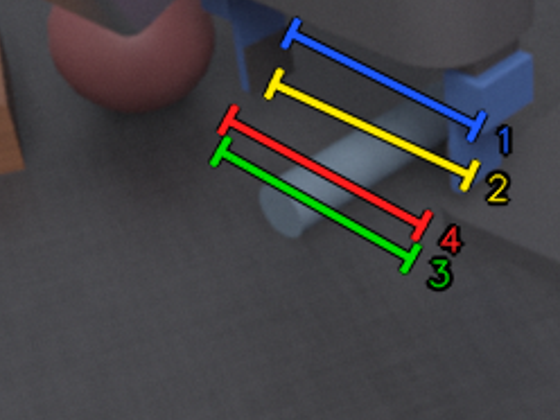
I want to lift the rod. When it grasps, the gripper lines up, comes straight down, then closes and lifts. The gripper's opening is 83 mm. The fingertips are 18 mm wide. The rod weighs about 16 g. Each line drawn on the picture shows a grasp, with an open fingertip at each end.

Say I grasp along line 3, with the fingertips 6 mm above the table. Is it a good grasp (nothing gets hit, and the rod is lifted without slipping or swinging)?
Yes
